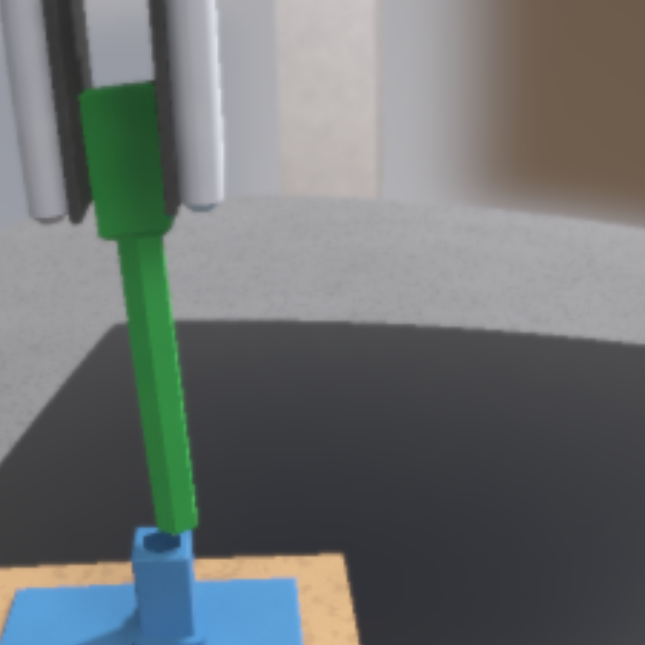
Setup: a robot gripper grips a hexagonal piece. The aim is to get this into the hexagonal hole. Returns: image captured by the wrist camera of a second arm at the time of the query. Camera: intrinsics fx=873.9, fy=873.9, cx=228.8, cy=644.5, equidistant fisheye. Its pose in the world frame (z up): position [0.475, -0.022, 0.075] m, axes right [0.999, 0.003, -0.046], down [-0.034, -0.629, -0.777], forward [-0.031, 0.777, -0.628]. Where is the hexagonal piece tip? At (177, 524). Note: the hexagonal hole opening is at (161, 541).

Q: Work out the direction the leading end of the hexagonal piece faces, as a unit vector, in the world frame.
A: [0.04, -0.02, -1.00]
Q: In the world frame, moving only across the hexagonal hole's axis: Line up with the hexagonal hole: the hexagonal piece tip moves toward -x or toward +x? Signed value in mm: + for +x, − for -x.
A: -3.1
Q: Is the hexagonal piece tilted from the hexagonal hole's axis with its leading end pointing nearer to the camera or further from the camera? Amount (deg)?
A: nearer, 1°
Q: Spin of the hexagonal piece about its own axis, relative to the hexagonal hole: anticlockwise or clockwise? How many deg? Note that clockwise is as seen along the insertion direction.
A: Unclear from this view: somewhere between 22° clockwise and 8° anticlockwise. A closer look or another angle would help.
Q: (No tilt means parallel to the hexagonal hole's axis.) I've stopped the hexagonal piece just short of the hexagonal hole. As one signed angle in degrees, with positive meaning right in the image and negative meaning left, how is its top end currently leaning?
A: -2°
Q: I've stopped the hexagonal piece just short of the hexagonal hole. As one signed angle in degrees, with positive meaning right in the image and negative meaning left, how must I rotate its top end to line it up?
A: 2°
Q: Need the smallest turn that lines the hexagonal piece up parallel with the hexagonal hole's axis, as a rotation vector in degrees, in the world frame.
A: [1, 2, 0]
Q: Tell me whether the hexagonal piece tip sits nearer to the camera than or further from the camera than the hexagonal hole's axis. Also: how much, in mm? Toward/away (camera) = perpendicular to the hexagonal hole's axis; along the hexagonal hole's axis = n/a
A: nearer, 0.4 mm
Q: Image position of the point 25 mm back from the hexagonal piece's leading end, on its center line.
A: (159, 387)
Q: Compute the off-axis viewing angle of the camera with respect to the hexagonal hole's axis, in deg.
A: 58°
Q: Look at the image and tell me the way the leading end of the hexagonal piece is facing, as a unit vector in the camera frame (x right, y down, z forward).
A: [0.09, 0.79, 0.61]
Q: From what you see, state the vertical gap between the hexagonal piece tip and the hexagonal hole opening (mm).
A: 3.3 mm
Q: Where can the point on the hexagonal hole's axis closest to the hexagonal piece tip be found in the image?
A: (159, 525)
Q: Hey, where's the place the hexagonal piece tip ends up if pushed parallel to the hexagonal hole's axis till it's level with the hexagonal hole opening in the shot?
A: (179, 541)
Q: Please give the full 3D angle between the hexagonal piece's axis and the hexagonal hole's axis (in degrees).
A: 3°
